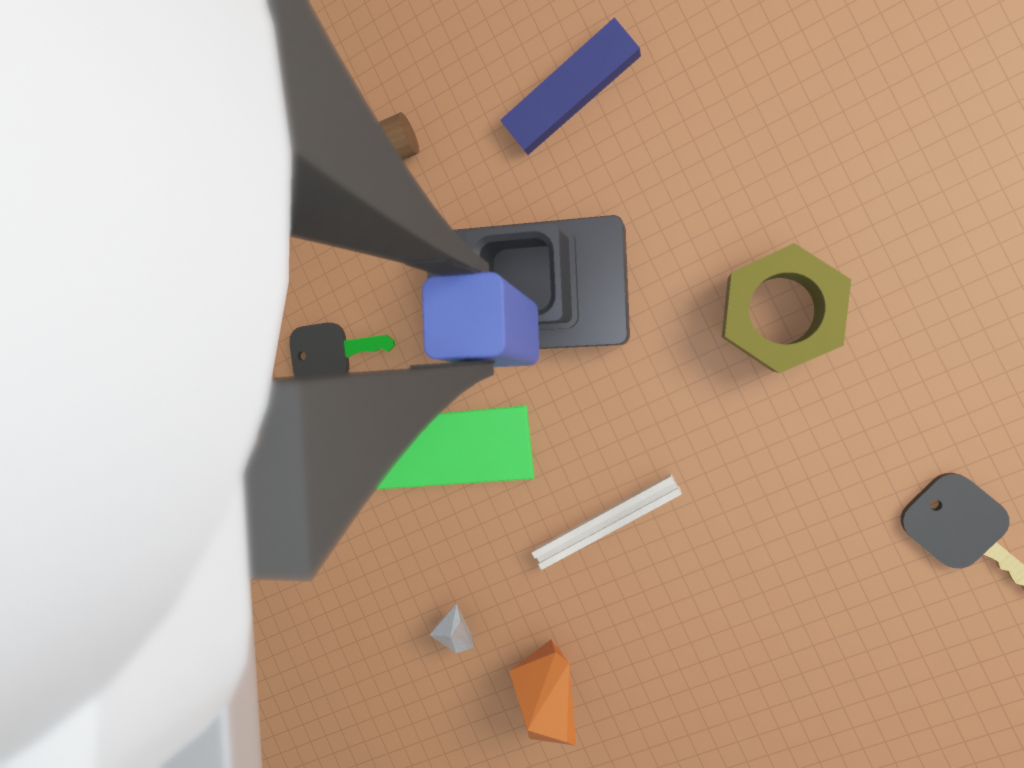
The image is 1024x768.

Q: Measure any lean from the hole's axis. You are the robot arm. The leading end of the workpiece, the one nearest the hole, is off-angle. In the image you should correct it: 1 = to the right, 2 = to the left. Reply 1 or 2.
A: 1
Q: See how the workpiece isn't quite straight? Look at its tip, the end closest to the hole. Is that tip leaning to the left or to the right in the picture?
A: Left
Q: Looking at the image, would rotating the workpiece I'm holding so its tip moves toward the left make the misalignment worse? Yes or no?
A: Yes
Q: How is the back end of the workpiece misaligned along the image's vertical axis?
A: Tilted up
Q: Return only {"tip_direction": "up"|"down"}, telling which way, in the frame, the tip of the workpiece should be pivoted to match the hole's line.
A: {"tip_direction": "up"}
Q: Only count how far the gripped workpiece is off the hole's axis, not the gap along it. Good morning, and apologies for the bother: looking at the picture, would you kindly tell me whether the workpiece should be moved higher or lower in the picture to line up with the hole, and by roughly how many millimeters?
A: Higher, by 20.3 mm
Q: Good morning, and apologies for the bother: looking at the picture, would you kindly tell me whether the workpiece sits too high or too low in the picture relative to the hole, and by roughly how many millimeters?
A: Too low, by 20.3 mm
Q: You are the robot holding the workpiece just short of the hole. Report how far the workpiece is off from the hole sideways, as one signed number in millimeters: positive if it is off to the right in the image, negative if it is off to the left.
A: -0.6 mm
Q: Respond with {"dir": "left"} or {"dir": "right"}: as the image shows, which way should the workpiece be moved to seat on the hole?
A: {"dir": "right"}
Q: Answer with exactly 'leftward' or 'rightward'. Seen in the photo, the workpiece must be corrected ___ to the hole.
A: rightward
